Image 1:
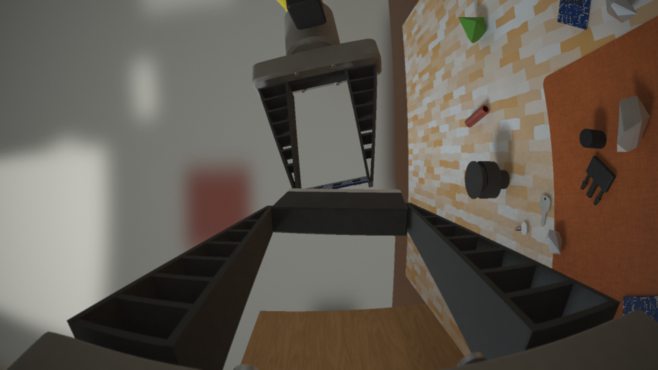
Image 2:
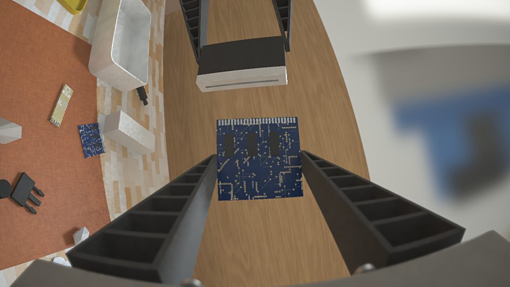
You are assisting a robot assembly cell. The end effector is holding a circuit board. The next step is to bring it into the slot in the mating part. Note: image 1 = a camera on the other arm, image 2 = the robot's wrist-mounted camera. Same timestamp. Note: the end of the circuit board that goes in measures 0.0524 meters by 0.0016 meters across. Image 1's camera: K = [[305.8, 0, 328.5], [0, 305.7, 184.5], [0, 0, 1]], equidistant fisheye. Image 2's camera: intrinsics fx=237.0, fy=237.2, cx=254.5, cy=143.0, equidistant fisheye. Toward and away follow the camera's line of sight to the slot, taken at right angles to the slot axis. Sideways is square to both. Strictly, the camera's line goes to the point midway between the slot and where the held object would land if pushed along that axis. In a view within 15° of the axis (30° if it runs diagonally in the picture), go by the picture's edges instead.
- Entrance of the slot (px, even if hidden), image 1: x=344, y=200
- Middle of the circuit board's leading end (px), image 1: x=330, y=188
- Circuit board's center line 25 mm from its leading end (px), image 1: x=333, y=185
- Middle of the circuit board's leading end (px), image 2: x=257, y=118
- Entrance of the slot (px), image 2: x=240, y=83
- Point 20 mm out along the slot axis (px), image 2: x=239, y=108
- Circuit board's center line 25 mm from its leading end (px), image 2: x=259, y=156
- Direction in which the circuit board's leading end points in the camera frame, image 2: [-0.05, -0.98, 0.19]
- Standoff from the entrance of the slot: 27.7 mm
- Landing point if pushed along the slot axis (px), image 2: x=257, y=82
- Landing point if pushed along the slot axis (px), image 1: x=324, y=200
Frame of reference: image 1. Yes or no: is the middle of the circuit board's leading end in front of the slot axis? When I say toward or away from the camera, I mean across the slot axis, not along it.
No
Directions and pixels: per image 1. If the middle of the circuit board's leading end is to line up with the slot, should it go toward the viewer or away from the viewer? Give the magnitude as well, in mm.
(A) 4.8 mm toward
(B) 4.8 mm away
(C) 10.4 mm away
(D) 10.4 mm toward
A
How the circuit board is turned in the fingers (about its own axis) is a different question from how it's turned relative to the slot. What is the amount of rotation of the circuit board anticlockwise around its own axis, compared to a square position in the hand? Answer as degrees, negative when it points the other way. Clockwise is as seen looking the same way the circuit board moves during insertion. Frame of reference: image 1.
-1
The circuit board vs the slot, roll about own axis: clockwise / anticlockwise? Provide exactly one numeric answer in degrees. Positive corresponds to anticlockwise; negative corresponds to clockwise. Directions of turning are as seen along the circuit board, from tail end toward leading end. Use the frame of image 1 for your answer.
-12
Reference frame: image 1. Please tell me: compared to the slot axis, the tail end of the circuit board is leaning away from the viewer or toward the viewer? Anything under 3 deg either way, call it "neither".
Away
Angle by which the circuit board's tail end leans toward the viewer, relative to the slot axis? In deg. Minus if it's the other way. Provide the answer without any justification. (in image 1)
-9
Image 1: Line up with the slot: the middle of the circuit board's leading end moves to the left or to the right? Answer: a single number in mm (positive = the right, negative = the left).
10.8
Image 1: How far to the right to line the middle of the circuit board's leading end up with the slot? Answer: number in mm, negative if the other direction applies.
10.8
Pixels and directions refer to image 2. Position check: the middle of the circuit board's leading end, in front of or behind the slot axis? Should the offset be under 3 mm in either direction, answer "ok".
ok
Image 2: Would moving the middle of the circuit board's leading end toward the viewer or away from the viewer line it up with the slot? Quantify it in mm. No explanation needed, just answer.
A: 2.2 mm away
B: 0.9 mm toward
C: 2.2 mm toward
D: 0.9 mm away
A
